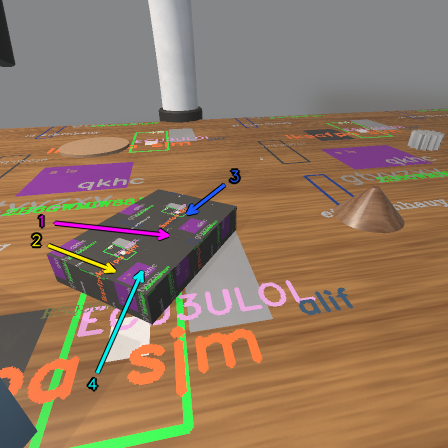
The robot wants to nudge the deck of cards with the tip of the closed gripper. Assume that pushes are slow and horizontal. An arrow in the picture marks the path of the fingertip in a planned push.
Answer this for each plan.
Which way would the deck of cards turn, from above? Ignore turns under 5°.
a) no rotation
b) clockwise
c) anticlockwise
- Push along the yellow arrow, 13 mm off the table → c
